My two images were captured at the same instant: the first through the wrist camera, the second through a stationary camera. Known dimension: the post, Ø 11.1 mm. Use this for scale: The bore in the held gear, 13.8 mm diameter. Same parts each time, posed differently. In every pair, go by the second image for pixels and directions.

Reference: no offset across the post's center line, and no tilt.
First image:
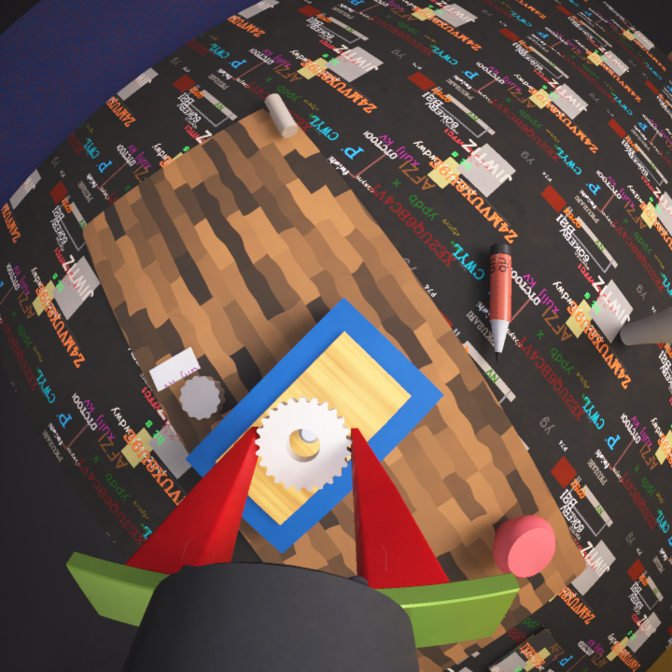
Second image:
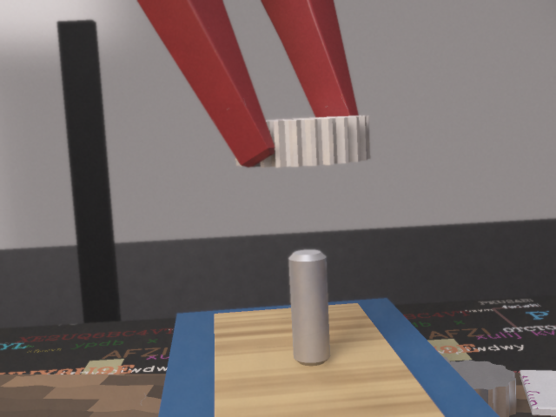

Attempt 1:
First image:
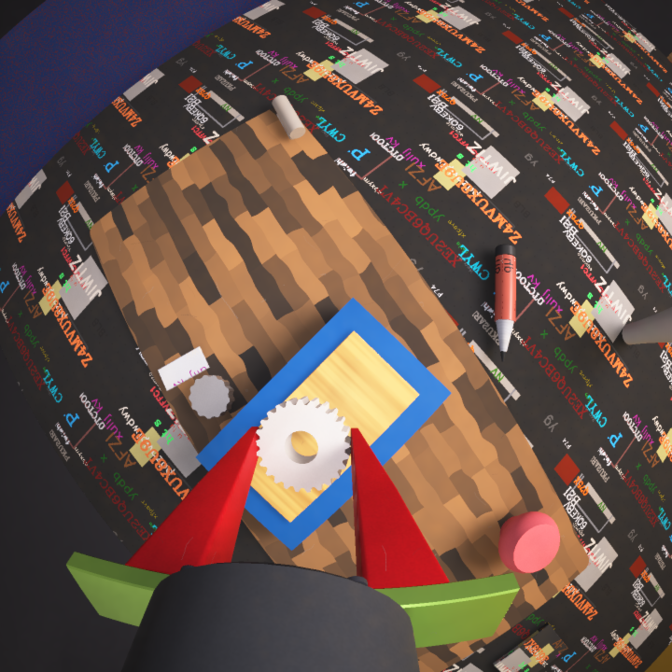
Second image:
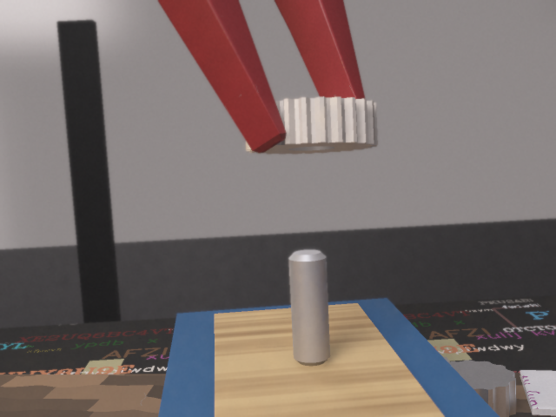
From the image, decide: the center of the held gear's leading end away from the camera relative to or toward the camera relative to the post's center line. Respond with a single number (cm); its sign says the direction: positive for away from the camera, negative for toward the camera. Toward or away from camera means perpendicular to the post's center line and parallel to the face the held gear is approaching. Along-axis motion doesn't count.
0.4
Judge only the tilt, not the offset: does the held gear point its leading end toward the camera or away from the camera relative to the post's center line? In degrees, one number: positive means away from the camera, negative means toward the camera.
-8
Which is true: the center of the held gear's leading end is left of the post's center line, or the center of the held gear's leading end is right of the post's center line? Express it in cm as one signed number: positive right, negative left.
0.3
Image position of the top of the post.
(307,252)
